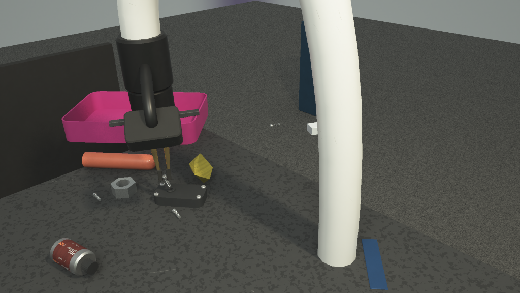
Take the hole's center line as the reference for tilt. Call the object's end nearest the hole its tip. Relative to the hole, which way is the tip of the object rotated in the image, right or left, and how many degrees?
Right, 18 degrees
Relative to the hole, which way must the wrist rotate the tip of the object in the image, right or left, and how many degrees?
Left, 18 degrees
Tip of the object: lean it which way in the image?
Left
